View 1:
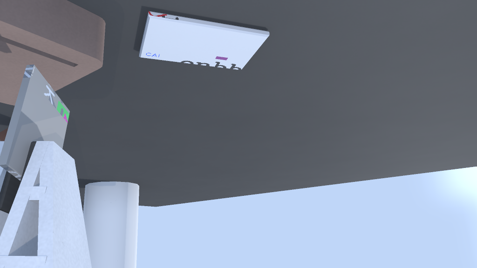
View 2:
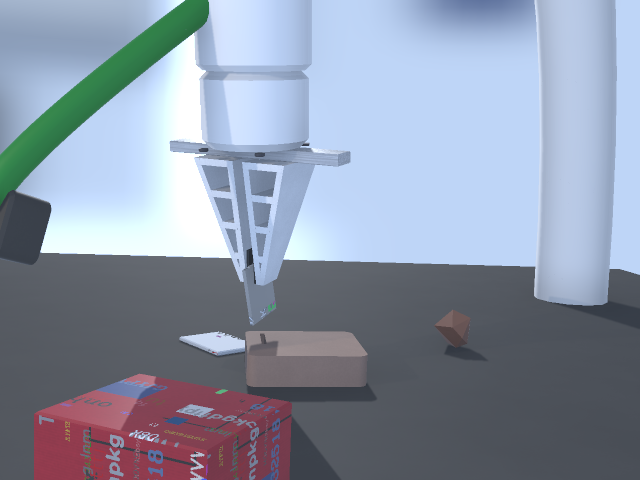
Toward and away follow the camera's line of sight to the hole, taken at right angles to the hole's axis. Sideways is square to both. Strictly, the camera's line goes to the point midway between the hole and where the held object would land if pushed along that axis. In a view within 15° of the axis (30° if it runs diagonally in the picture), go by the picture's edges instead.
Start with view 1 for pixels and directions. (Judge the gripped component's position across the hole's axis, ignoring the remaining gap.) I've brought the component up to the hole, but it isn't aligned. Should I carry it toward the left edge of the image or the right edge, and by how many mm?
The left edge, 4.2 mm
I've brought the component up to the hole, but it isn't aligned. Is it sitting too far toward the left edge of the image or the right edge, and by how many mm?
The right edge, 4.2 mm
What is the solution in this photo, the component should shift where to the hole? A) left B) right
A
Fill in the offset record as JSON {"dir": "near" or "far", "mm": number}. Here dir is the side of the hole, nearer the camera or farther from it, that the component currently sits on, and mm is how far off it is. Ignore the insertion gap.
{"dir": "far", "mm": 2.1}
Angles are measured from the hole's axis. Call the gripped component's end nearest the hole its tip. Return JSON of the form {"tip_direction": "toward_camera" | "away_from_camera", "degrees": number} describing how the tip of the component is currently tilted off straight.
{"tip_direction": "away_from_camera", "degrees": 13}
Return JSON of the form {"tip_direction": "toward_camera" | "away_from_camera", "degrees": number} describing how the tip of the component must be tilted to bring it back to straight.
{"tip_direction": "toward_camera", "degrees": 13}
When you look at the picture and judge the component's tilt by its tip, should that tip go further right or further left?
The tip should go further left.
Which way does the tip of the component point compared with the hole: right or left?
Right
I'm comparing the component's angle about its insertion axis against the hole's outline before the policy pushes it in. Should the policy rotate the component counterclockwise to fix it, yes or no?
Yes.
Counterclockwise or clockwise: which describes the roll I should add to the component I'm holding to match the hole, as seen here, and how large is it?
Counterclockwise, 36°.
